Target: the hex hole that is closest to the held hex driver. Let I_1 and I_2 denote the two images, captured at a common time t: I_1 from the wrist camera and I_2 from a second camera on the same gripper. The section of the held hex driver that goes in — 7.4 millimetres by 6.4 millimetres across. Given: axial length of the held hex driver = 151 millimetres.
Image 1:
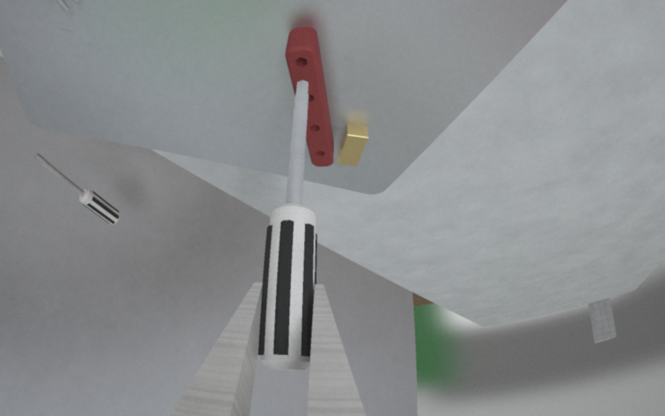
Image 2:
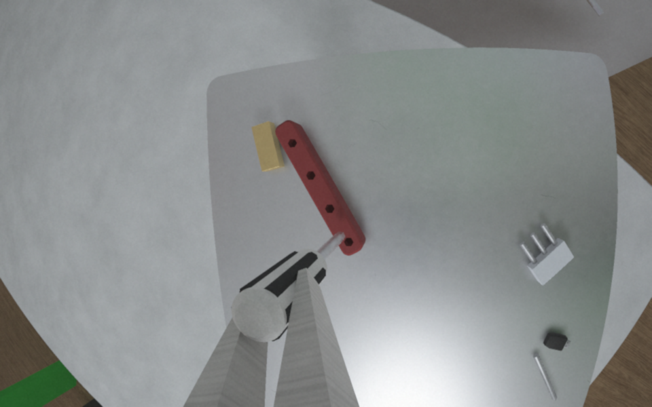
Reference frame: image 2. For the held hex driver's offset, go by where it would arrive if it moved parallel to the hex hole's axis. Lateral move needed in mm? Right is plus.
4.4 mm
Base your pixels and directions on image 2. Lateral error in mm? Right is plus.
-4.4 mm
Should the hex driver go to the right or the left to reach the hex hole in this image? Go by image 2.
The right
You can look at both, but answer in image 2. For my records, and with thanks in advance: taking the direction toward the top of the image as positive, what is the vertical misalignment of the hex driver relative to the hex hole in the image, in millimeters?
+6.7 mm
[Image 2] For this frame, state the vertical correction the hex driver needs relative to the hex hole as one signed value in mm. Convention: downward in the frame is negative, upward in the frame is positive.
-6.7 mm
